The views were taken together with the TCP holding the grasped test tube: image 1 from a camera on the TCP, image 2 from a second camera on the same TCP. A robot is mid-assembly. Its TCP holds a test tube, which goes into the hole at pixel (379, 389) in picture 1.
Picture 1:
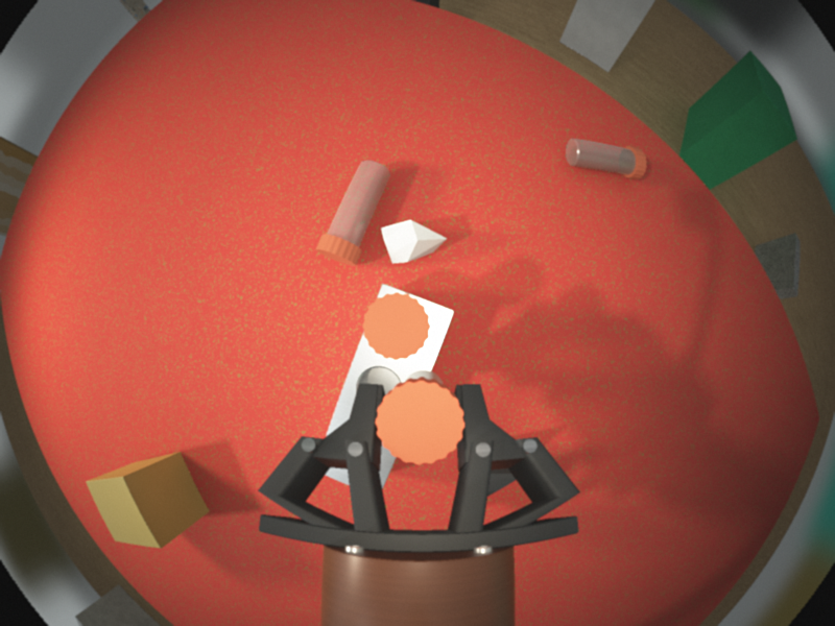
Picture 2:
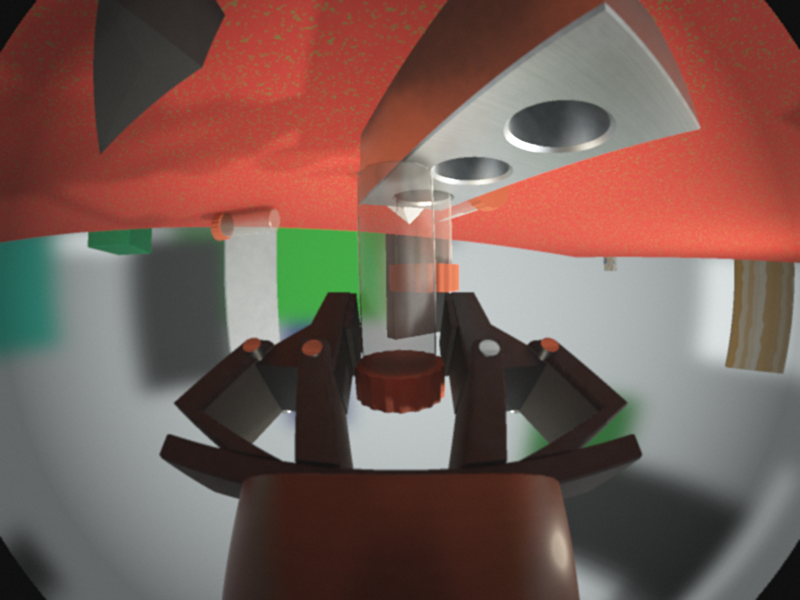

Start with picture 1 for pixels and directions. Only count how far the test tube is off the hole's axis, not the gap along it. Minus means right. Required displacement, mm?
23 mm

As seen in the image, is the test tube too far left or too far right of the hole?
Too far right
